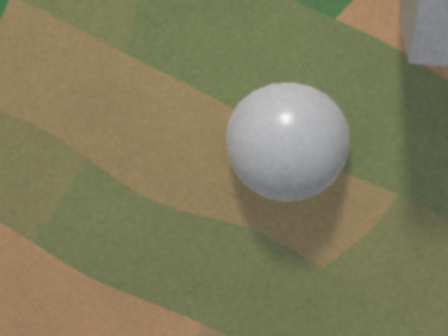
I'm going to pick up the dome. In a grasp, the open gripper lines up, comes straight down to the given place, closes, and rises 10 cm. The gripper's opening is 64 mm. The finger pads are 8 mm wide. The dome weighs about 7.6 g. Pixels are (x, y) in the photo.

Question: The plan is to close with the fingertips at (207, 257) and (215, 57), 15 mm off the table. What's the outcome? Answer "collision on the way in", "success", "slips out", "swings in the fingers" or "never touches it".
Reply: never touches it
